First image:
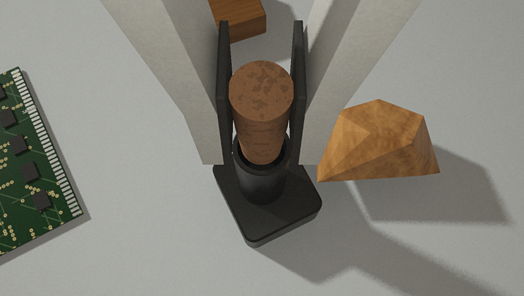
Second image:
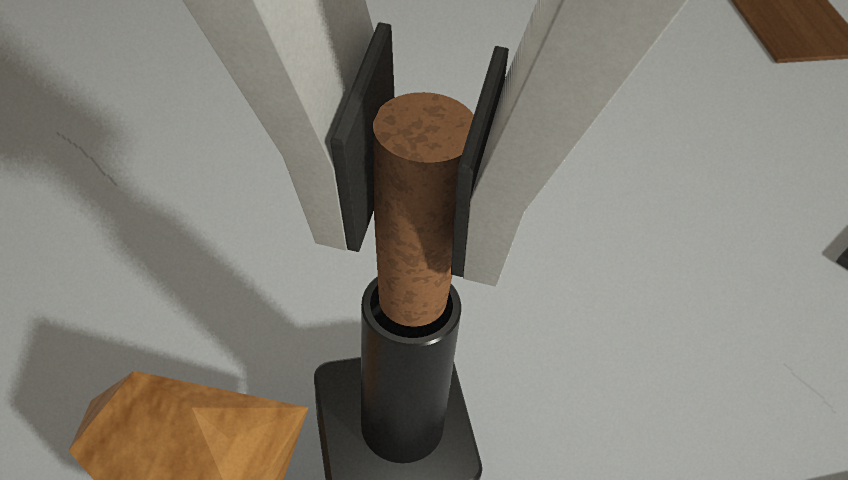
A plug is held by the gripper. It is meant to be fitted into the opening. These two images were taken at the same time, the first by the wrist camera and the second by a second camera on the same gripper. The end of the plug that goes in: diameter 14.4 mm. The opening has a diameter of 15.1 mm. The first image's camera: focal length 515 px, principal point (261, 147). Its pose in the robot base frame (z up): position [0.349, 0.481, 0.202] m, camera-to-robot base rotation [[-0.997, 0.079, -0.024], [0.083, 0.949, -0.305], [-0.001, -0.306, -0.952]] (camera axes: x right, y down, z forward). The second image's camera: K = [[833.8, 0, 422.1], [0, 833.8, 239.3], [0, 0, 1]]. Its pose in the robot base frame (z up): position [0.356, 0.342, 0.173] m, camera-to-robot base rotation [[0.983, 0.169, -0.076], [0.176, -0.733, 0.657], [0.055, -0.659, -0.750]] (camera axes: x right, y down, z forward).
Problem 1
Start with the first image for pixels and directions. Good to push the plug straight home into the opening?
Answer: Yes. It's lined up and straight, so push it straight in.
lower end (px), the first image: (261, 145)
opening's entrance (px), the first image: (261, 147)
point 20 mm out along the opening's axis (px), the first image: (261, 124)
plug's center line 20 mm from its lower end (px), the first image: (261, 122)
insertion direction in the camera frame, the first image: [0.00, 0.31, 0.95]
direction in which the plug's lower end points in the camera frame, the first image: [0.00, 0.31, 0.95]
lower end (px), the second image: (412, 298)
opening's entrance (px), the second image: (411, 303)
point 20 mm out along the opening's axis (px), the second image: (417, 230)
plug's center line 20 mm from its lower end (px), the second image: (418, 223)
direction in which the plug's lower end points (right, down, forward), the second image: [-0.05, 0.66, 0.75]
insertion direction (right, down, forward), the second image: [-0.06, 0.66, 0.75]
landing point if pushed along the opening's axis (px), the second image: (412, 303)
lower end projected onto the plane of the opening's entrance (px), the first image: (261, 147)
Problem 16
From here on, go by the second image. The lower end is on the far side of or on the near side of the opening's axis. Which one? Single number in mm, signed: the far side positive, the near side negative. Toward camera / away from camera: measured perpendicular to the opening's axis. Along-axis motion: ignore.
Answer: 0
